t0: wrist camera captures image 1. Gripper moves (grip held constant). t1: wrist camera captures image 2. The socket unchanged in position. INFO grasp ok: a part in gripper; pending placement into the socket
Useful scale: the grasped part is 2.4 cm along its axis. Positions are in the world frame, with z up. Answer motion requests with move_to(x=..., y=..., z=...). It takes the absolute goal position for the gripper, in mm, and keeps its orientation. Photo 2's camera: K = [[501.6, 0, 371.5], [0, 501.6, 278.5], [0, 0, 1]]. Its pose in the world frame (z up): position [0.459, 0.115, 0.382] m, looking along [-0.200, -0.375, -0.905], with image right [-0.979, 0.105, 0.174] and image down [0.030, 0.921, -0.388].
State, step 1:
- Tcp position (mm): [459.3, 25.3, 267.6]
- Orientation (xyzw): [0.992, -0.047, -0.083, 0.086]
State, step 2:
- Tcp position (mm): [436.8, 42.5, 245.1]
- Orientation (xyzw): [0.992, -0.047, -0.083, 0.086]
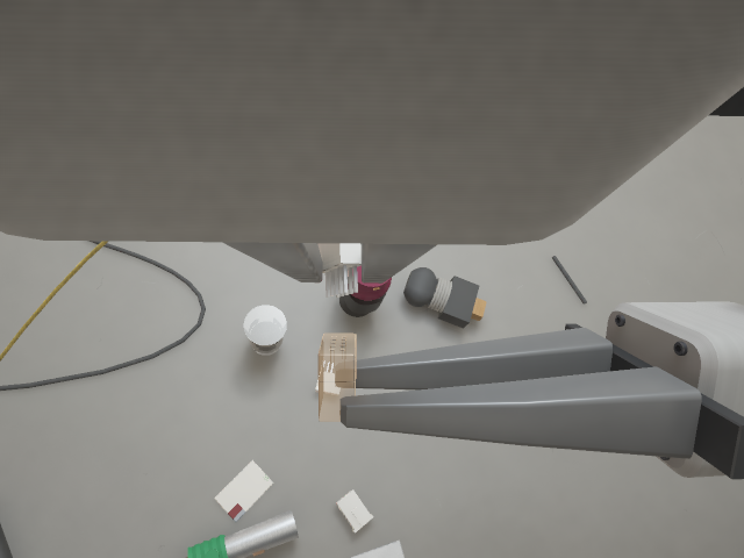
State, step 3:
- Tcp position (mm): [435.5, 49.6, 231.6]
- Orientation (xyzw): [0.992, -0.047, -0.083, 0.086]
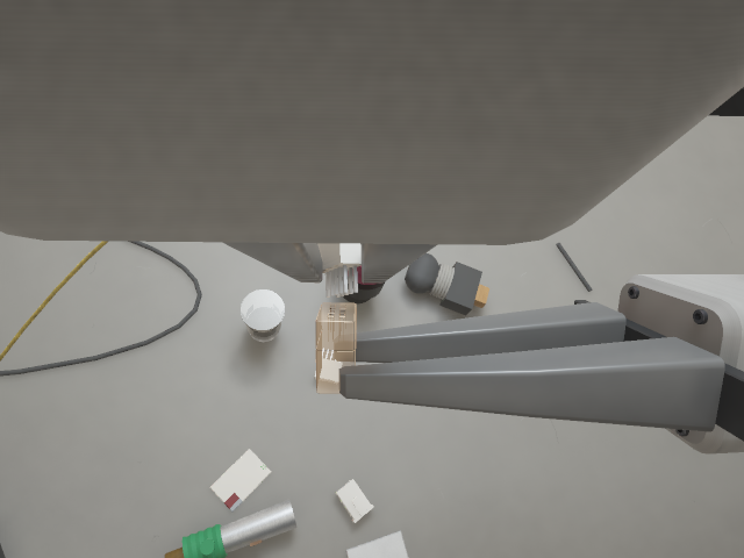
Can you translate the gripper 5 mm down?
move_to(x=435.5, y=49.6, z=226.6)
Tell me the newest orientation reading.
[0.992, -0.047, -0.083, 0.086]
